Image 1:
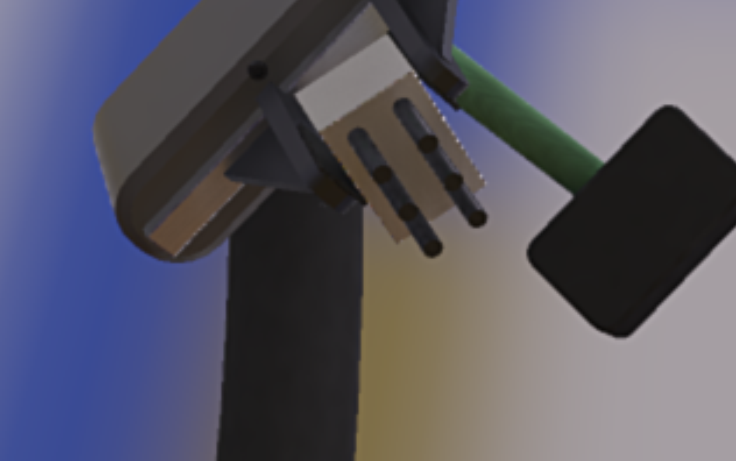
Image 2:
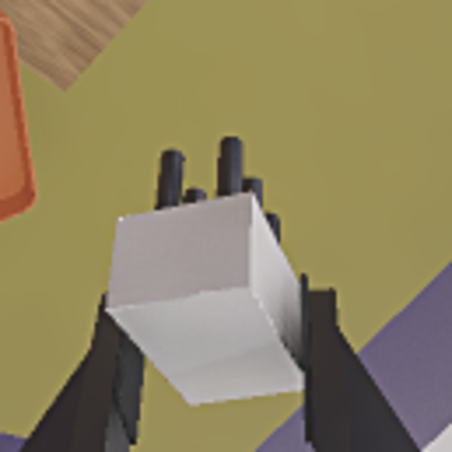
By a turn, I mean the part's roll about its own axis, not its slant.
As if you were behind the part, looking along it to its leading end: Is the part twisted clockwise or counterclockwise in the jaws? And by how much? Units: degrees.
Counterclockwise, 15°
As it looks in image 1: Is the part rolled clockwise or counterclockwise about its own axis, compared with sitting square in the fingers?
Clockwise
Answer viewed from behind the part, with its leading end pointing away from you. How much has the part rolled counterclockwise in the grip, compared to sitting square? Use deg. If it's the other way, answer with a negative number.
15
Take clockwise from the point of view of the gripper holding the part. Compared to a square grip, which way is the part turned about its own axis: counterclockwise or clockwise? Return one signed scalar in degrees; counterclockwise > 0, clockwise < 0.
15
